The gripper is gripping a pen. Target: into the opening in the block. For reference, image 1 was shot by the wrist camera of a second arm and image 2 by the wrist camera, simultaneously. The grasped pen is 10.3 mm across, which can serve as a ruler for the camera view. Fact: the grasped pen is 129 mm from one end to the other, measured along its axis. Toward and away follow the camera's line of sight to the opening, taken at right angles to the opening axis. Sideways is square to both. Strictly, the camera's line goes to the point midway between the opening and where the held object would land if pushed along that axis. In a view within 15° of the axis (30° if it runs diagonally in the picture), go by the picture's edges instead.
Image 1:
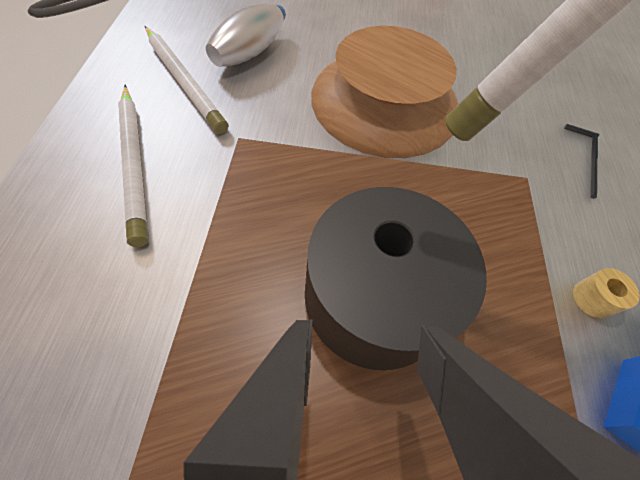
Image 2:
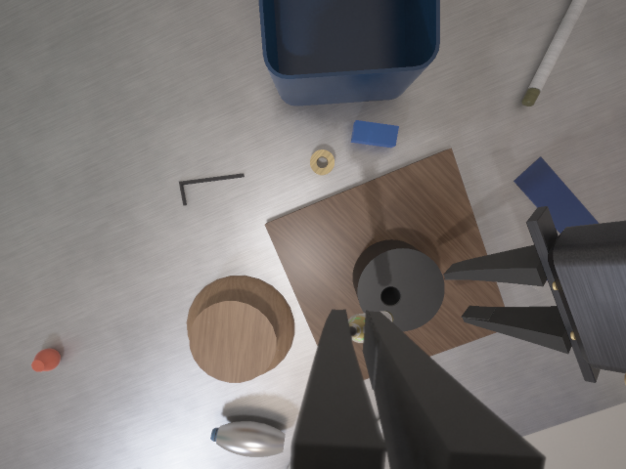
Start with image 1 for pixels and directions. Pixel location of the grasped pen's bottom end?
[455, 130]
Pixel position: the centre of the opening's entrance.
[394, 238]
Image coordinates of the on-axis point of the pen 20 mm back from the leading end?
[513, 77]
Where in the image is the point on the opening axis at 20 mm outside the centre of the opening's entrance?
[408, 211]
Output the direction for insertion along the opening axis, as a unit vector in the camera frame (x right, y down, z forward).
[-0.07, 0.49, 0.87]
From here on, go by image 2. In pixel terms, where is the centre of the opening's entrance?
[390, 296]
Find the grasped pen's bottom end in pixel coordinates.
[385, 318]
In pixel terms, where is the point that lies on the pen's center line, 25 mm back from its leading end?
[382, 320]
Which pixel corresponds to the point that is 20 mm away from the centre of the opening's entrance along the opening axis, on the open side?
[396, 305]
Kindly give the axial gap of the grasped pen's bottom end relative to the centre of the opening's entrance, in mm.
48.3
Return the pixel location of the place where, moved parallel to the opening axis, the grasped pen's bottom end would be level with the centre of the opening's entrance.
[374, 294]
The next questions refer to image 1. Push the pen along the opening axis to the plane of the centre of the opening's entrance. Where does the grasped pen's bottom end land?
[410, 215]
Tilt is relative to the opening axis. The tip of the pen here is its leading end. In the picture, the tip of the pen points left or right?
left
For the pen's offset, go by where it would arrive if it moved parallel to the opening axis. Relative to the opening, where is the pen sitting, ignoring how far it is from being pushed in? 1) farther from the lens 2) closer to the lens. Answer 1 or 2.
1
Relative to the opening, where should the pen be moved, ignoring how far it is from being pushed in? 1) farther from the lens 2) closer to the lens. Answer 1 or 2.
2
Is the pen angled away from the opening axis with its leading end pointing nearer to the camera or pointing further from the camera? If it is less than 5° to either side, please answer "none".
Nearer
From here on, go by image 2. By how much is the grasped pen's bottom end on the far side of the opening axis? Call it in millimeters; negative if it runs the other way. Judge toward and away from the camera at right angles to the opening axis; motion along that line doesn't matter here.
-8.3
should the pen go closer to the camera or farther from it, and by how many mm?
farther from the camera, 8.3 mm
